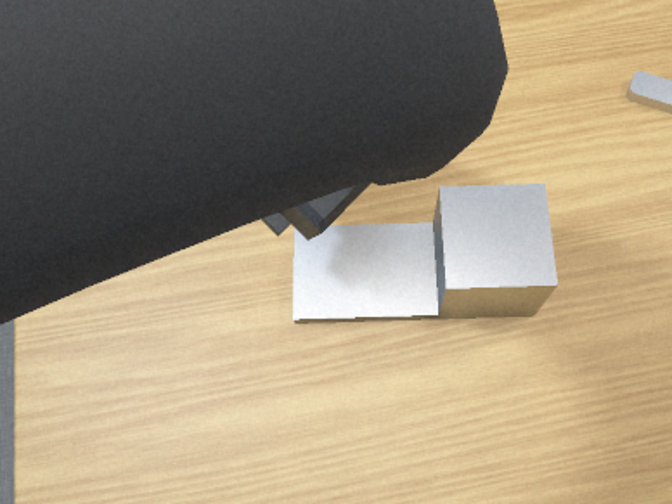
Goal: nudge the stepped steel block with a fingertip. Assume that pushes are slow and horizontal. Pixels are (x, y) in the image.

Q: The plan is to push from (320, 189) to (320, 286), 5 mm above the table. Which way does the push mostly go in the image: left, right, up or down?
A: down

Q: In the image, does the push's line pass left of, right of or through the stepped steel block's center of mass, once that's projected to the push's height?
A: Left of it

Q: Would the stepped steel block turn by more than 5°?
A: Yes.
